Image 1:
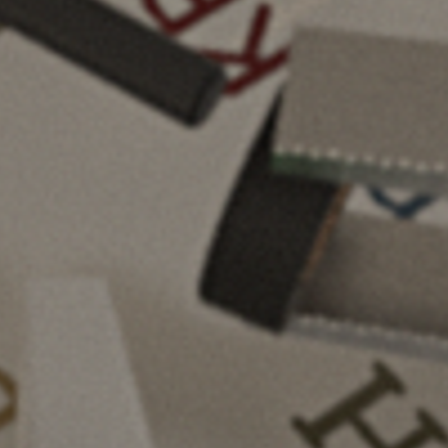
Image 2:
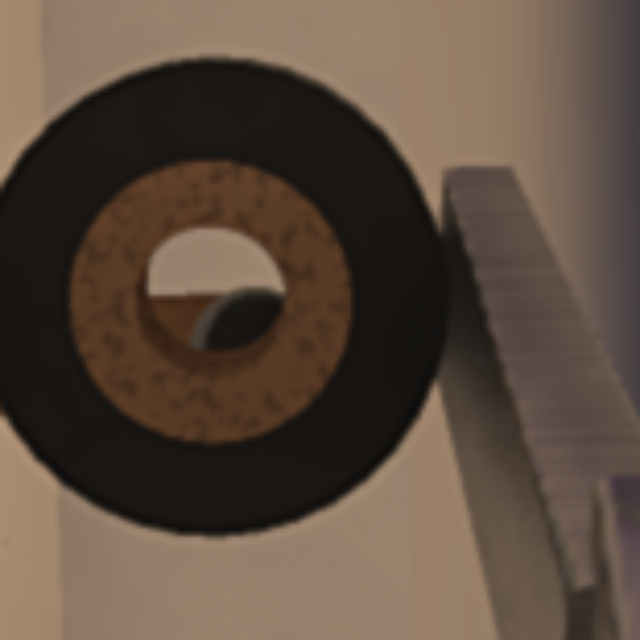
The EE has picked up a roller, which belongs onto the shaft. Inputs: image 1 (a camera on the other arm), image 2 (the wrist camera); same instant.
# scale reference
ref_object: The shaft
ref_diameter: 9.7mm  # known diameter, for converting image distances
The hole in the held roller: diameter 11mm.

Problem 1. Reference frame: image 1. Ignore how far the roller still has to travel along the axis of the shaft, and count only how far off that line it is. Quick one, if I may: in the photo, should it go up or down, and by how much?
Up, 6.6 mm
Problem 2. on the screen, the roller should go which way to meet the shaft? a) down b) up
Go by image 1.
b
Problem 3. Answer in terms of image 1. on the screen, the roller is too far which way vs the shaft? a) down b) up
a
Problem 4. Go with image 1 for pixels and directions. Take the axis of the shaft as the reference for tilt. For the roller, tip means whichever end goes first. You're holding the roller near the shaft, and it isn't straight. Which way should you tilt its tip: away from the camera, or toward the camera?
away
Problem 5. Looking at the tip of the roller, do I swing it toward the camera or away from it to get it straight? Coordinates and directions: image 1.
Away
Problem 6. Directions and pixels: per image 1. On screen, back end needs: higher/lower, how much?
Lower, 6.1°
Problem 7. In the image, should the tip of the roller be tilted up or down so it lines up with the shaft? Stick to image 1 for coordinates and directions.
up
